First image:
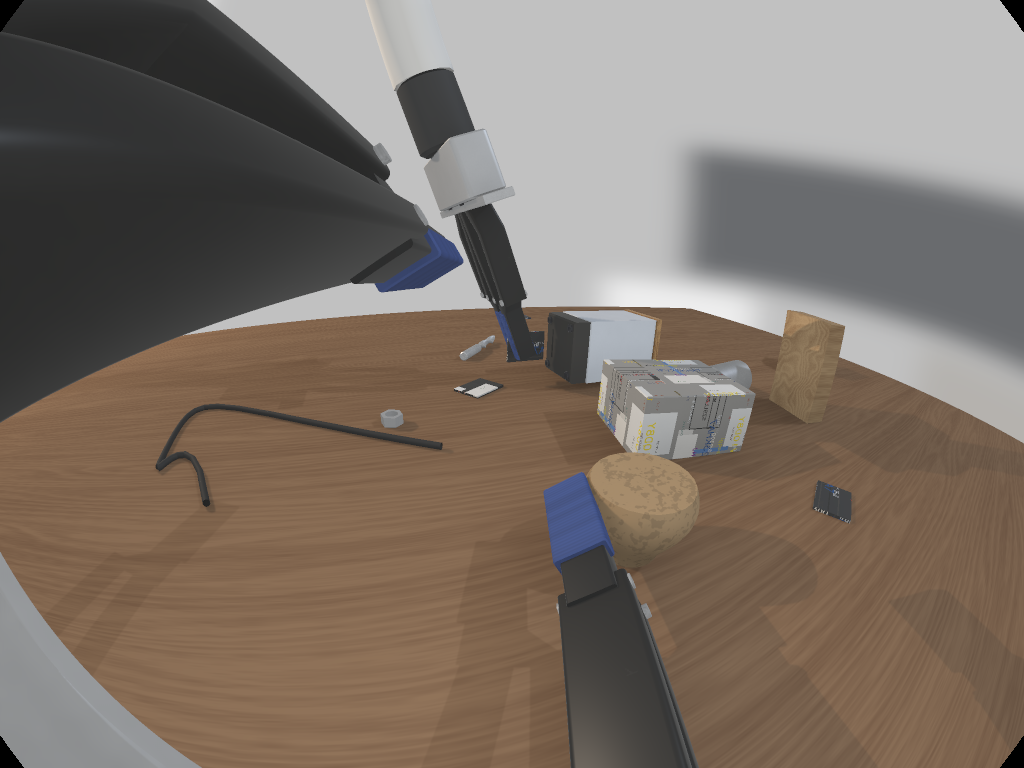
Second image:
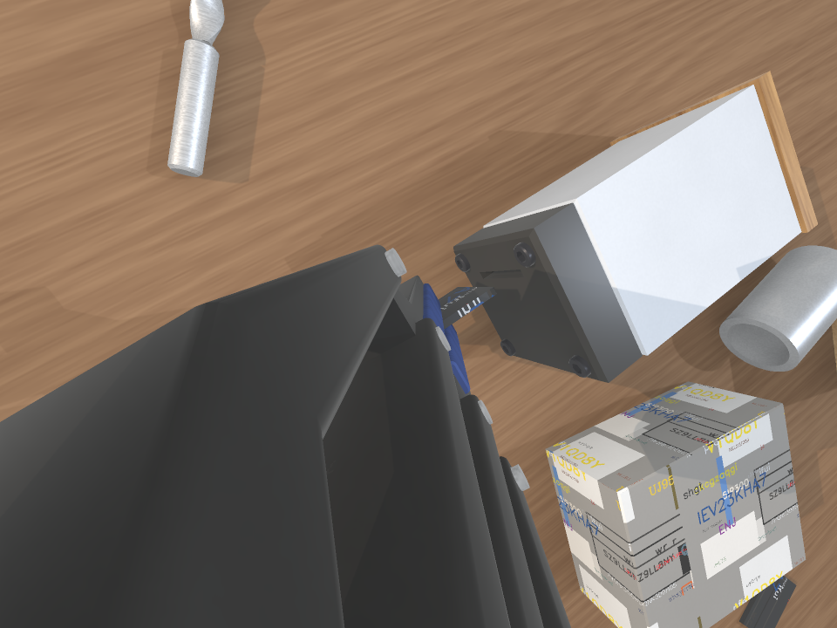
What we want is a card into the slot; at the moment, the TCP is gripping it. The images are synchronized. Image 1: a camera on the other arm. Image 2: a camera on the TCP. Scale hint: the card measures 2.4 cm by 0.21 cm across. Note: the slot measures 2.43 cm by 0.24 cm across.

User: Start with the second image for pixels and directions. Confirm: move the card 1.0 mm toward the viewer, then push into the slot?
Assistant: Yes. It's already straight, so go ahead.

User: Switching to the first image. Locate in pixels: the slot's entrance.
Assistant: (552, 343)

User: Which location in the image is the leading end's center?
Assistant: (543, 345)

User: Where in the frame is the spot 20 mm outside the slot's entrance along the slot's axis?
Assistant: (530, 344)

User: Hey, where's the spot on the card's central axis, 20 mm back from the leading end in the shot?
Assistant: (521, 346)

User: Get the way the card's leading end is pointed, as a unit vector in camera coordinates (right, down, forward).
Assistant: [0.93, -0.10, 0.36]

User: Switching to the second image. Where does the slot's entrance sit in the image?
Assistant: (499, 274)

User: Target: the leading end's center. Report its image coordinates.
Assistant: (476, 289)

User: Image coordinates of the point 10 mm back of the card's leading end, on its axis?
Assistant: (448, 308)

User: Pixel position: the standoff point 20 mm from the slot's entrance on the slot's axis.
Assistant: (445, 311)

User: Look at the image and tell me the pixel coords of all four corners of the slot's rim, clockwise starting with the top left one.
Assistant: (479, 272), (520, 269), (524, 277), (483, 278)

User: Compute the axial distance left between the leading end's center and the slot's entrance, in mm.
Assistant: 8.4

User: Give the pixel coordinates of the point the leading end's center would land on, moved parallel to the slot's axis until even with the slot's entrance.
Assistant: (498, 274)

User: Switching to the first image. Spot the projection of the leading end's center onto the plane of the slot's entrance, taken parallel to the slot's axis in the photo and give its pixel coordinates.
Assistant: (552, 344)
